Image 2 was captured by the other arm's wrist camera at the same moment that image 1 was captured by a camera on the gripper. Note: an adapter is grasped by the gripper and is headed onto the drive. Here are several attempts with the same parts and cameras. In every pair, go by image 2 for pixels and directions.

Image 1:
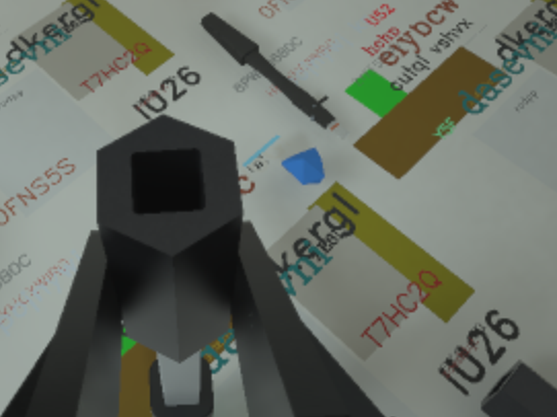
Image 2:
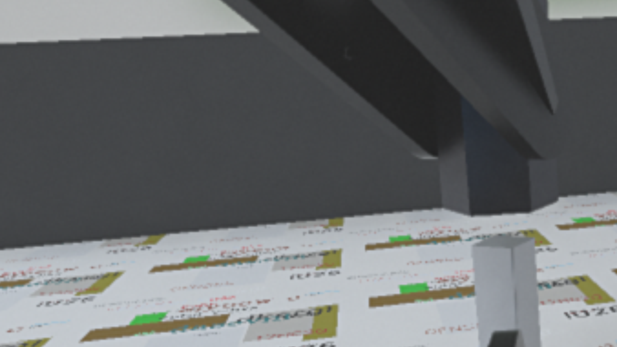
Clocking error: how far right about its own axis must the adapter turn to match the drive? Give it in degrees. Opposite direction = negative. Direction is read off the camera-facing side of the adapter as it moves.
0

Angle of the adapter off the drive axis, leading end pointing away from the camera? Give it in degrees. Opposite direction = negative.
0
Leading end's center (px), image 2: (500, 205)

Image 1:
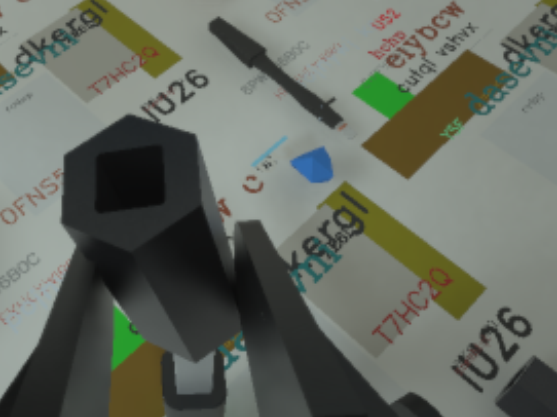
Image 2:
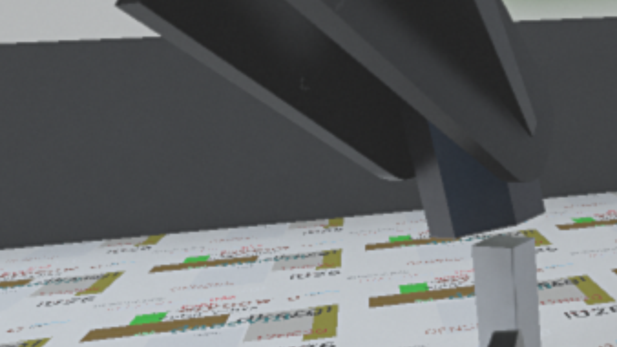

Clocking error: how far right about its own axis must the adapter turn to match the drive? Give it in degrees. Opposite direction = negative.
1

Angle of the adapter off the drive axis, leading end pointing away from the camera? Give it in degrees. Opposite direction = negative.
-5
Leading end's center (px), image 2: (488, 225)

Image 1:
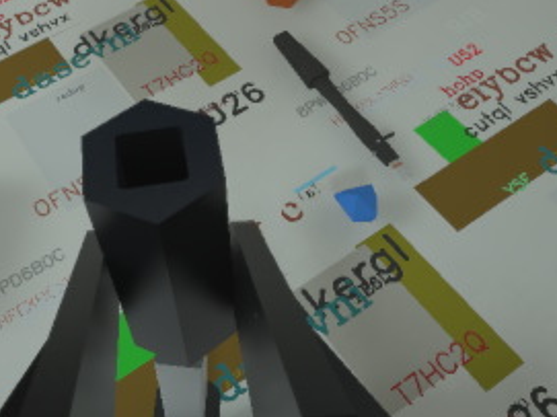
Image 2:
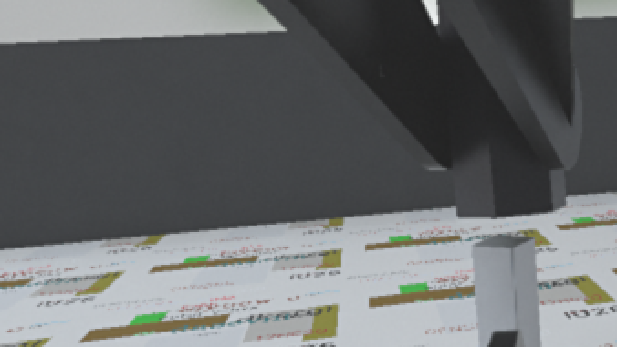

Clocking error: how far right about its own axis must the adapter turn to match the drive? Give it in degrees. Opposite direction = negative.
-13

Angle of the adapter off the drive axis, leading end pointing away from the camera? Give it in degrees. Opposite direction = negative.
-6
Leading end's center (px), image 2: (513, 212)

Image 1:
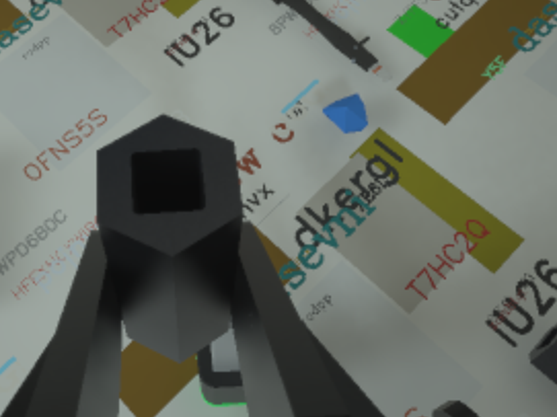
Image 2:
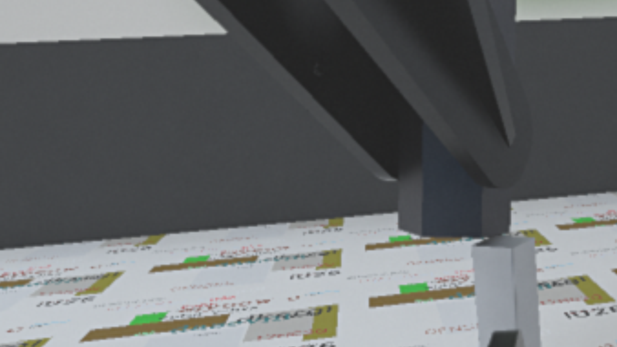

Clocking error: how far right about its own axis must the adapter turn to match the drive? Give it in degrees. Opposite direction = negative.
0

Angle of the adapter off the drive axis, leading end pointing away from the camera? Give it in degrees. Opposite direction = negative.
-4
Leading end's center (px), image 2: (454, 231)
